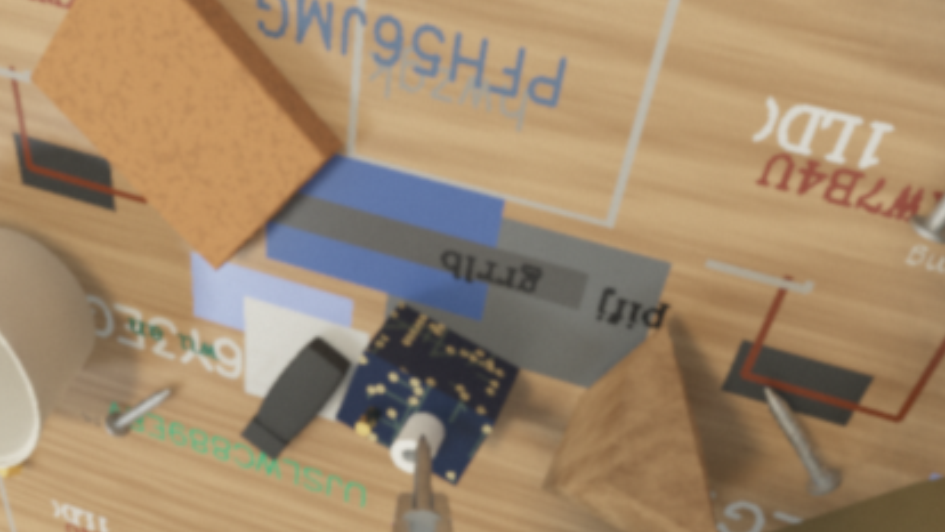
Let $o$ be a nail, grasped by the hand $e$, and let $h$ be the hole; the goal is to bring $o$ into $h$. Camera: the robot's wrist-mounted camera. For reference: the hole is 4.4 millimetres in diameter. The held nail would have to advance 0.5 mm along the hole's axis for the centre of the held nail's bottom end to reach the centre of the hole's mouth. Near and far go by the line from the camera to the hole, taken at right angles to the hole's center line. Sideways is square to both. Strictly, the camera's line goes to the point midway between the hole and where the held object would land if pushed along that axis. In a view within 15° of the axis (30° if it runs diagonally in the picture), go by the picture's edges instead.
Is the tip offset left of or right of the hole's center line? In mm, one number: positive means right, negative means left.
0
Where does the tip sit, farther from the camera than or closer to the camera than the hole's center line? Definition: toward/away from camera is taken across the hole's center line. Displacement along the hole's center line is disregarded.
Closer
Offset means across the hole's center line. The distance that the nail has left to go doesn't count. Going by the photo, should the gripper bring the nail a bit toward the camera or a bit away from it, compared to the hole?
A bit away from the camera, 8 mm.
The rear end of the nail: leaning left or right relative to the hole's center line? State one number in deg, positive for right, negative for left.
+17
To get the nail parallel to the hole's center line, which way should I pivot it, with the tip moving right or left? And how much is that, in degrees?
17 degrees right
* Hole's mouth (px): (410, 456)
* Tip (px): (422, 434)
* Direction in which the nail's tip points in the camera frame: [-0.01, -0.62, 0.79]
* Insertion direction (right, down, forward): [0.32, -0.58, 0.75]
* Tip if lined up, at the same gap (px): (409, 457)
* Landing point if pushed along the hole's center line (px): (423, 433)
